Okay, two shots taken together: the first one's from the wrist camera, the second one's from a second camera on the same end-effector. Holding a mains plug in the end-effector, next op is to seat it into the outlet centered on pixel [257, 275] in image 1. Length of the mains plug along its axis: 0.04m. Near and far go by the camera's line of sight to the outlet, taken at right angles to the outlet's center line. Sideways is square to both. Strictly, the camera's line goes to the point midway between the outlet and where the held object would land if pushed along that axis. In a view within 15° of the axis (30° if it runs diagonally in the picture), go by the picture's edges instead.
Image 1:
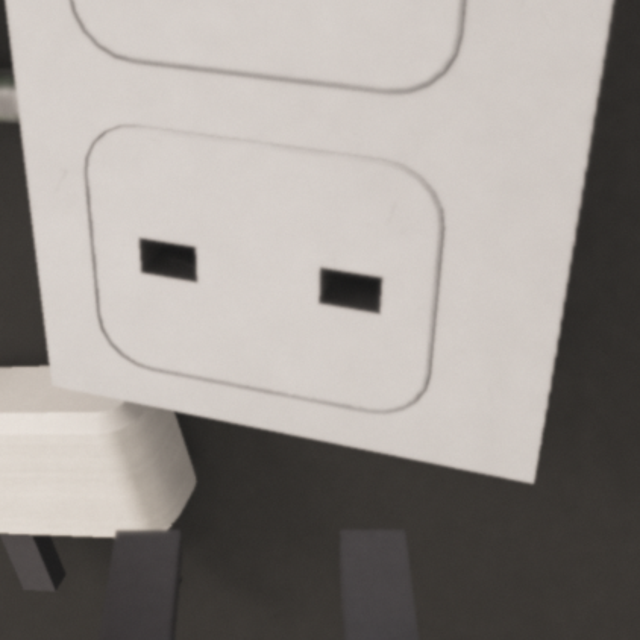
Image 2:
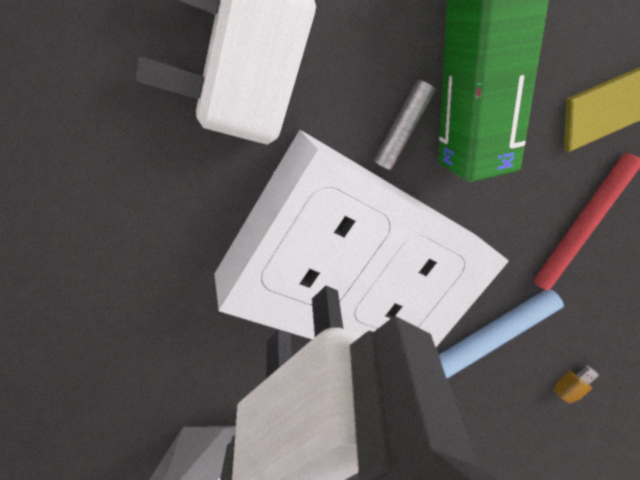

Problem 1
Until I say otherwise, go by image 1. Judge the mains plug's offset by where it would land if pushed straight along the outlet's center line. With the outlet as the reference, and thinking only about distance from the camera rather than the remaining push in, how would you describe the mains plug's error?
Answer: Further from the camera than the target
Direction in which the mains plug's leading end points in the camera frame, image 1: [0.00, -0.56, 0.83]
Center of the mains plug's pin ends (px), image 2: x=300, y=315
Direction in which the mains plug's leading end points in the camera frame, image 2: [-0.08, -0.68, 0.73]
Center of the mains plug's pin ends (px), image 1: x=260, y=540
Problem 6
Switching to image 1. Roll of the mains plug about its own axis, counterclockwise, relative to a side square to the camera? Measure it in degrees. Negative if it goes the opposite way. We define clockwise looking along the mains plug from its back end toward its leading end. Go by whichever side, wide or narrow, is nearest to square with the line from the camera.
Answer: 1
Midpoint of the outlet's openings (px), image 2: x=326, y=253
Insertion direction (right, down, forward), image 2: [-0.28, -0.48, 0.83]
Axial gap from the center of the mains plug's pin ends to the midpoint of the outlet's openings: 2.76 cm
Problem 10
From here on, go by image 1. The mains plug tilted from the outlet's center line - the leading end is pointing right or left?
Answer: Left
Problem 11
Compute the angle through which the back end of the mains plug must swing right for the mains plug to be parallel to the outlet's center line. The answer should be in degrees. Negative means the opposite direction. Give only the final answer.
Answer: -17
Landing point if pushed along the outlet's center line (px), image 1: x=331, y=381
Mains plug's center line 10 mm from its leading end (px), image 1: x=259, y=622
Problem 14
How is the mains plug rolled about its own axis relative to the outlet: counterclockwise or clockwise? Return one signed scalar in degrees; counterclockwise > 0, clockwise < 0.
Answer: 0
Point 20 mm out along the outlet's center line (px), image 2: x=346, y=287
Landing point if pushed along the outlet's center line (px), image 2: x=280, y=261
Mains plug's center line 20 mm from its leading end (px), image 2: x=304, y=385
